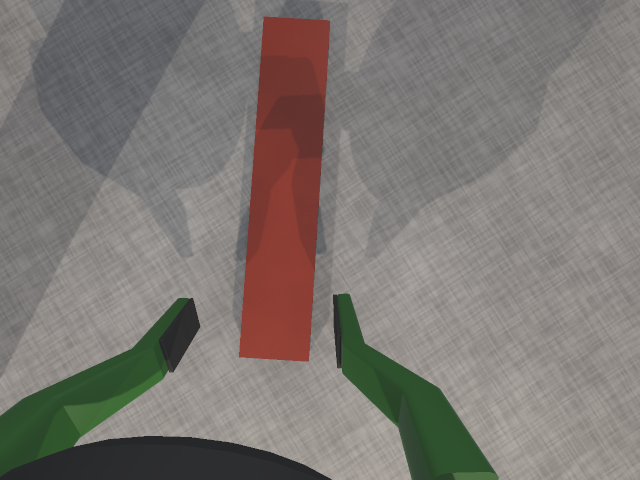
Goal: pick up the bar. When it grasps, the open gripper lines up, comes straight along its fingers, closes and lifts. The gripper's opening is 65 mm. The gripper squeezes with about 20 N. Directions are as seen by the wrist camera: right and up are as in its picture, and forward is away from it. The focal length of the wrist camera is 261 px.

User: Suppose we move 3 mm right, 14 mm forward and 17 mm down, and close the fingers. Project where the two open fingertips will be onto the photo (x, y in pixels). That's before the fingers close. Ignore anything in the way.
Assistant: [215, 336] and [337, 333]

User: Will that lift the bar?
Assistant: Yes
